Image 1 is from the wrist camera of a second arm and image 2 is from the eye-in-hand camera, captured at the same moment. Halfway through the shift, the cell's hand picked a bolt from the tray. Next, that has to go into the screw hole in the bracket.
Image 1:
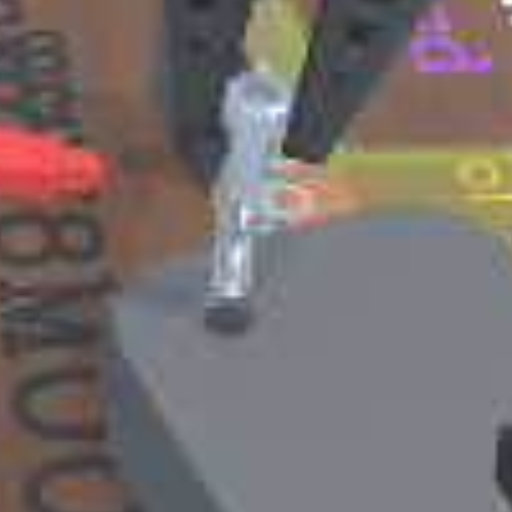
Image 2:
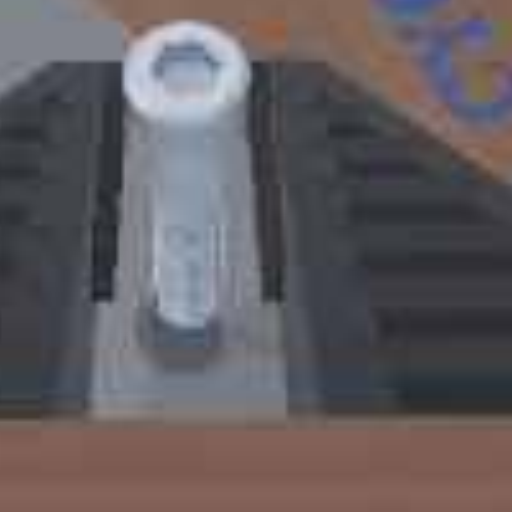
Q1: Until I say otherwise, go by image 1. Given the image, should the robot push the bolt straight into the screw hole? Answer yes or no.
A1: Yes. It's lined up and straight, so slide it straight in.
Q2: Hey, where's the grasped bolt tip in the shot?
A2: x=229, y=285
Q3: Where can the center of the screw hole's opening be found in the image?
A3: x=225, y=313
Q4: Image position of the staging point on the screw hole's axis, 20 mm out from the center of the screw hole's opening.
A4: x=240, y=215
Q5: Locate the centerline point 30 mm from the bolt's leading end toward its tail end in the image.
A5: x=253, y=129
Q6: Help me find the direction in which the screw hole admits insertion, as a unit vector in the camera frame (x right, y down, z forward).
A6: [-0.02, 0.65, 0.76]
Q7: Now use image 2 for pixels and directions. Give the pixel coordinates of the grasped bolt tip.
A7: x=188, y=299
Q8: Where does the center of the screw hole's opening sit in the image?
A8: x=188, y=328
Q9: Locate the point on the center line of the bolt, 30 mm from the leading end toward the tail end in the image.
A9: x=186, y=118
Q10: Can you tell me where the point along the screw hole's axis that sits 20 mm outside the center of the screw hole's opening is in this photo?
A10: x=187, y=222
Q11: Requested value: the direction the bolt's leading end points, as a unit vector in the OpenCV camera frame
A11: [0.00, 0.55, 0.83]
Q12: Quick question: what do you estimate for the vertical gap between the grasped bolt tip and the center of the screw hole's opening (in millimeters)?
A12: 6 mm
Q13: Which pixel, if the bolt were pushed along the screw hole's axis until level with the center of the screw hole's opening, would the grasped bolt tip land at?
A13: x=188, y=328
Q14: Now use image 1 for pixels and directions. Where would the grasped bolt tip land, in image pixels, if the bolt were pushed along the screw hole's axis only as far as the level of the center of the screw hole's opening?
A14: x=225, y=313
